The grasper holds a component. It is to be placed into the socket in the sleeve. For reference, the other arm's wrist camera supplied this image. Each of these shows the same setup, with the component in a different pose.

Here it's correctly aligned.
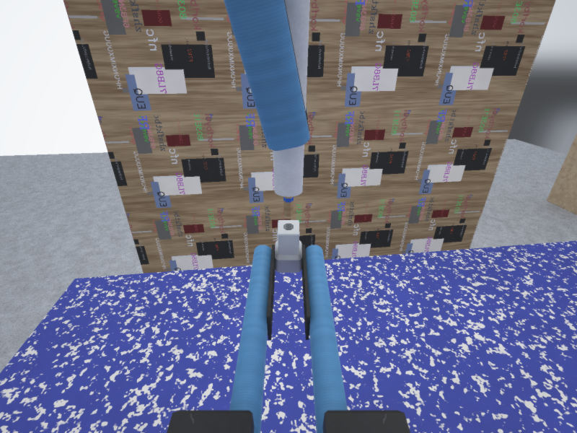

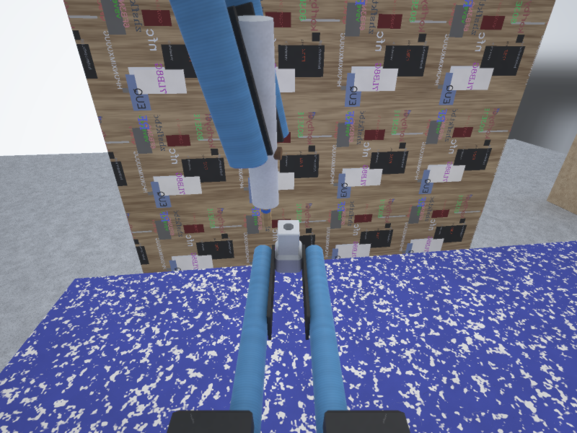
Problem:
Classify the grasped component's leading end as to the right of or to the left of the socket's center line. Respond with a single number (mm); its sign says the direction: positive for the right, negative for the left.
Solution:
-8.7
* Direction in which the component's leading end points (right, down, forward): [0.00, 0.72, 0.69]

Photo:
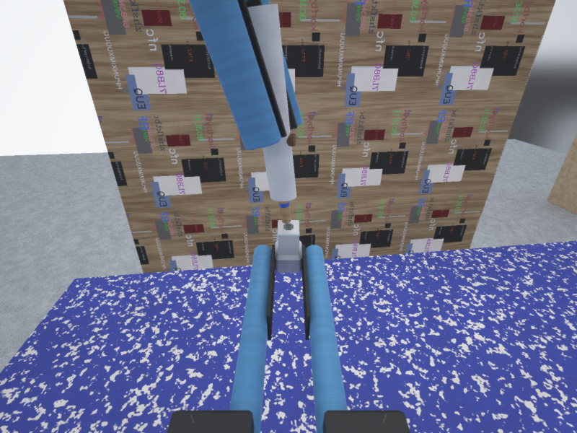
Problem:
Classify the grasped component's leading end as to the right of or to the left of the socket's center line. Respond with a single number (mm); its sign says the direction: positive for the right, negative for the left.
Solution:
-0.8
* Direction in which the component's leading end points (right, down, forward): [0.10, 0.83, 0.54]
